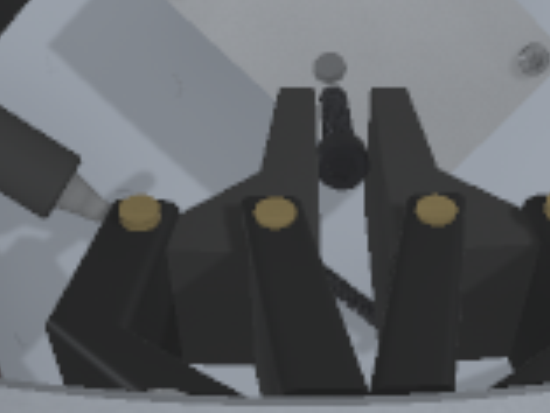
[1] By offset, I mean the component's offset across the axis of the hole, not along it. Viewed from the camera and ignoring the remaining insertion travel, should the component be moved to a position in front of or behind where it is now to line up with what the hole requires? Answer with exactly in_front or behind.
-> in_front
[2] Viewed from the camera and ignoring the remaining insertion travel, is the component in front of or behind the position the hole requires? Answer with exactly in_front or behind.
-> behind
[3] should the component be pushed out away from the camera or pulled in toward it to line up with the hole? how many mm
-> pulled in toward the camera, 1.6 mm
